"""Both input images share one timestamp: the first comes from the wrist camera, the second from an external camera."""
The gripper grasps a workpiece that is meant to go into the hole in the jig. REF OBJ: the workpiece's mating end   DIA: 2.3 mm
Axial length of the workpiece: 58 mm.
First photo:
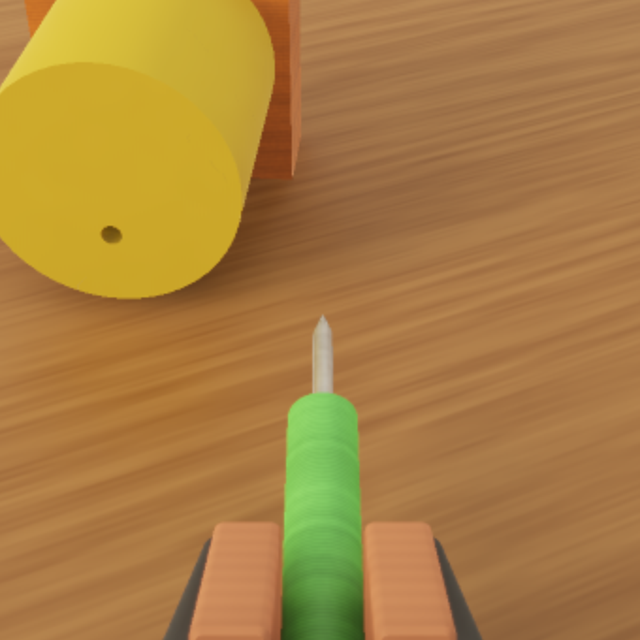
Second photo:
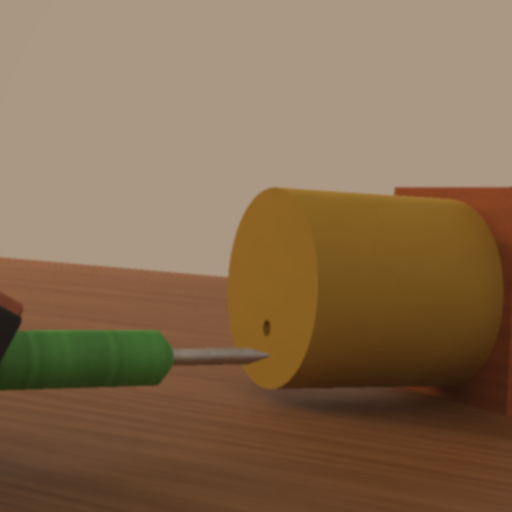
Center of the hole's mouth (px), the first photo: x=111, y=235
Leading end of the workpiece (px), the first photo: x=322, y=316
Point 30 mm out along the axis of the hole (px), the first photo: x=51, y=385
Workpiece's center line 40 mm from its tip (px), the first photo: x=322, y=576
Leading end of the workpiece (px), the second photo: x=269, y=355
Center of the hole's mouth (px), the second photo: x=266, y=328
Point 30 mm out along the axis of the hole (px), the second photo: x=98, y=326
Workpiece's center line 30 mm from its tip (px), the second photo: x=73, y=359
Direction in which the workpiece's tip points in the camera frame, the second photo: [0.85, 0.06, 0.52]
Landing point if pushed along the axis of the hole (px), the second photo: x=351, y=355
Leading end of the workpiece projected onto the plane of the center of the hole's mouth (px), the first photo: x=331, y=251
